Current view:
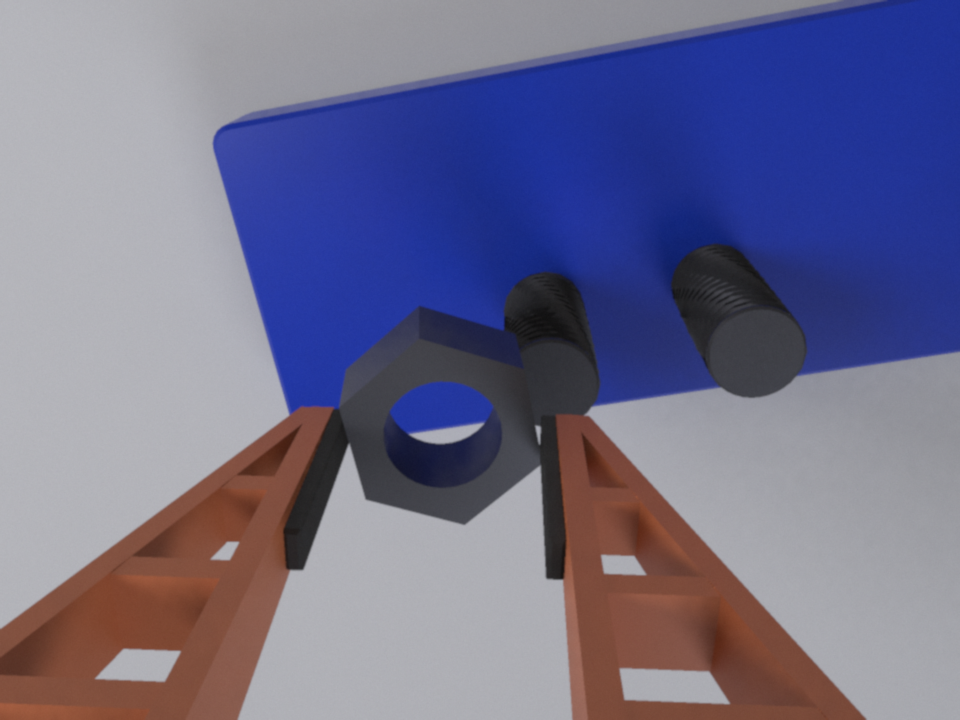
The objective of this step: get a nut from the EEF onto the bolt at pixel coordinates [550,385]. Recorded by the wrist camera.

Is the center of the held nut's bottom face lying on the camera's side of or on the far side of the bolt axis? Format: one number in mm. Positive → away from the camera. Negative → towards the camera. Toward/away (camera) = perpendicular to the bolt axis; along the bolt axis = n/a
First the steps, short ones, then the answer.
Leading end at (440, 395), bolt at (550, 385)
Gap along the axis ≈ 7.1 mm
Pushed straight on, it lands at (444, 376)
Its miss has a component of 3.4 px towards the camera
Scale that way ≈ 5.8 px/mm
Offset = 3.4 / 5.8 = 0.6 mm
Final answer: -0.6
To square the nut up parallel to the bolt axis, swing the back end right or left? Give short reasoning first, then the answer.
Leading end at (440, 395)
10 mm back along its center line: (442, 424)
If it were straight, that would be at (435, 424)
The difference has a component of 6.7 px right
At about 7.05 px/mm, that's 6.7 / 7.05 = 1.0 mm
Its back end leans asin(1.0 / 10) = 6° that way, so its leading end points left
Final answer: Left
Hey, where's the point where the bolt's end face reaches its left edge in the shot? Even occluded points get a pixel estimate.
(505, 383)
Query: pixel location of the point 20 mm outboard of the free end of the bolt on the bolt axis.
(555, 443)
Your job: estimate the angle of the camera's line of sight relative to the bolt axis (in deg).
24°
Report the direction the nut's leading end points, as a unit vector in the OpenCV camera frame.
[-0.06, -0.39, 0.92]
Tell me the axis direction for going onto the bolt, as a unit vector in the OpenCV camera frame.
[0.04, -0.38, 0.92]
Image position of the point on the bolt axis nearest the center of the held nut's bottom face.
(552, 404)
